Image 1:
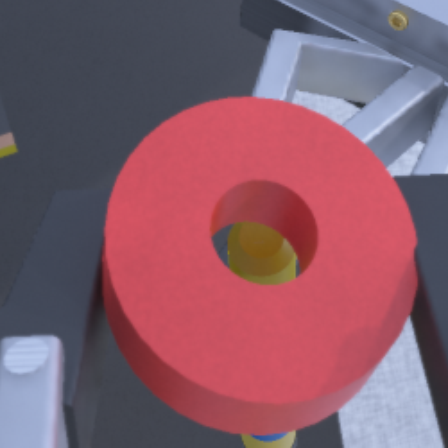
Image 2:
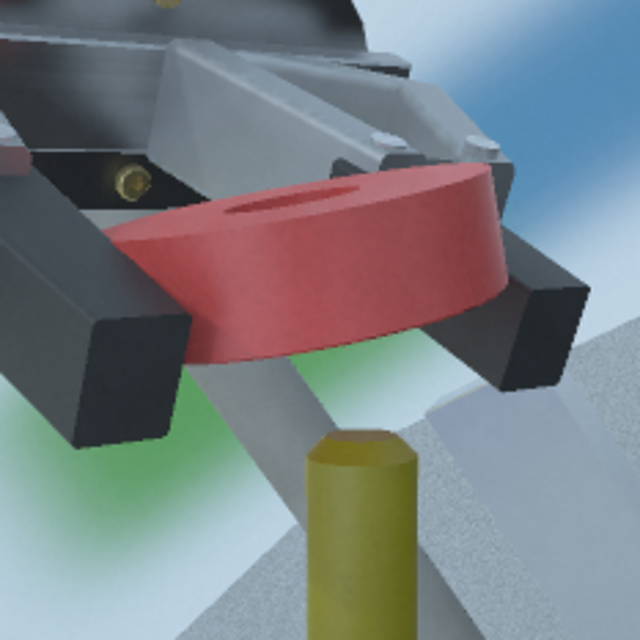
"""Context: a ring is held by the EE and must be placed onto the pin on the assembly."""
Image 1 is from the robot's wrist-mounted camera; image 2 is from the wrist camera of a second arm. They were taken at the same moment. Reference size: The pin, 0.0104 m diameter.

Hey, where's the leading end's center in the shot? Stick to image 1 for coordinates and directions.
x=250, y=270

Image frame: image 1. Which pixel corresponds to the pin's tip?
x=261, y=236

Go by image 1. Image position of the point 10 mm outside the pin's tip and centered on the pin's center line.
x=260, y=200

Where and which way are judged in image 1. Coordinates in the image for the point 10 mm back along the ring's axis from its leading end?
x=262, y=234

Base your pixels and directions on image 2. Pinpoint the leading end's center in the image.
x=312, y=313

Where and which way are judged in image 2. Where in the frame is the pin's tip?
x=361, y=435

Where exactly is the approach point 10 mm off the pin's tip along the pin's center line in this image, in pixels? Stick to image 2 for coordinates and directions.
x=361, y=326

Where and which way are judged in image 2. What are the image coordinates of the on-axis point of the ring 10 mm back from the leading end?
x=294, y=212

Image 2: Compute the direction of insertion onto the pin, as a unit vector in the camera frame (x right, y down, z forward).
[0.00, 1.00, 0.09]

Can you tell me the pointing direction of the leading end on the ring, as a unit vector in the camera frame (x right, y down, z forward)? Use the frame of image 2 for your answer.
[0.17, 0.97, 0.17]

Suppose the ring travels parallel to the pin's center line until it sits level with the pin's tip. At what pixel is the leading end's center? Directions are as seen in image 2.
x=312, y=417

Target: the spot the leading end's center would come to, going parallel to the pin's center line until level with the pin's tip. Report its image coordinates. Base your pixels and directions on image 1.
x=252, y=305

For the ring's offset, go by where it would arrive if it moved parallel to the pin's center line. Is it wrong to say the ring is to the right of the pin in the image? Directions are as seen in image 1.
Yes

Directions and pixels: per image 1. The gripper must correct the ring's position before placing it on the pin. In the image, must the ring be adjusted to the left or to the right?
To the right

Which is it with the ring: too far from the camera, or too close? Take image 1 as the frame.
Too close to the camera, 10.1 mm.

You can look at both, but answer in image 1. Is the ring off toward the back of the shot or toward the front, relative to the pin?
Toward the front

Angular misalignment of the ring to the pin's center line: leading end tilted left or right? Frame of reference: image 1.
left

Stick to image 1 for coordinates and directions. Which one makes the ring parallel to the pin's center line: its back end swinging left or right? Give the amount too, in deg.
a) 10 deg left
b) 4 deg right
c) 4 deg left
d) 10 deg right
a

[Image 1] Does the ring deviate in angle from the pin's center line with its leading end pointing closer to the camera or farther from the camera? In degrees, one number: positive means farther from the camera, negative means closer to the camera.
3

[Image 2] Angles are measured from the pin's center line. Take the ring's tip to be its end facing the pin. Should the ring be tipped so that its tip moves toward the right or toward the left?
Its tip should move toward the left.

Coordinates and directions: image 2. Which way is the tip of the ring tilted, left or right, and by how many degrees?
Right, 10 degrees
